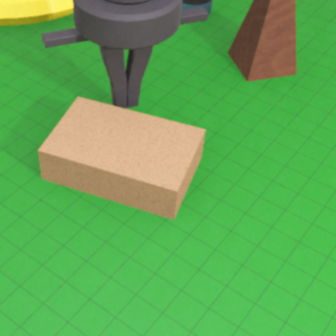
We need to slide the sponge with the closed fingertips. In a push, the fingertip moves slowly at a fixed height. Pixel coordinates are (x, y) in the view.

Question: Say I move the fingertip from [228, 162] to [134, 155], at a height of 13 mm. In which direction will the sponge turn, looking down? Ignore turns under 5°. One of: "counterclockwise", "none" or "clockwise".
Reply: none

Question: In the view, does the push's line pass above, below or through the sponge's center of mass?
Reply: Through it

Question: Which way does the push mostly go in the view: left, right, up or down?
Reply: left
